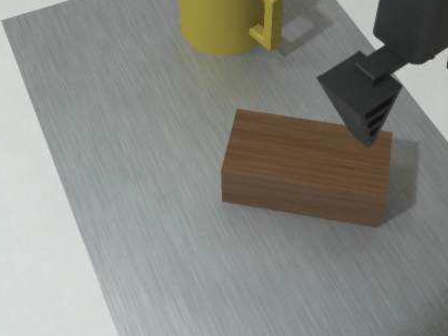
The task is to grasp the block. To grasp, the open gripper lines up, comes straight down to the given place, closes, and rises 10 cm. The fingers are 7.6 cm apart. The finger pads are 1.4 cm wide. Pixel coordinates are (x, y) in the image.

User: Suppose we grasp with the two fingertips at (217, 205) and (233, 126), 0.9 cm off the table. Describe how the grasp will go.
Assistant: It's held firmly, and lifts cleanly.
